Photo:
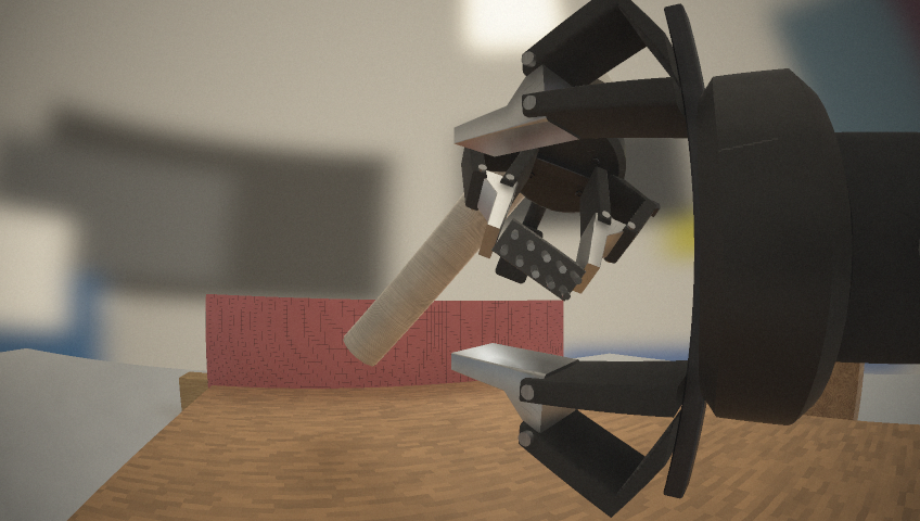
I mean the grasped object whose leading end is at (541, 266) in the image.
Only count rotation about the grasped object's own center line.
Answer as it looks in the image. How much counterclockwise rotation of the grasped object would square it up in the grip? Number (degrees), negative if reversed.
14
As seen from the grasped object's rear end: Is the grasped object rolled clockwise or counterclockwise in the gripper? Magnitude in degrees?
Counterclockwise, 14 degrees
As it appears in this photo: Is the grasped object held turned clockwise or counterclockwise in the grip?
Clockwise
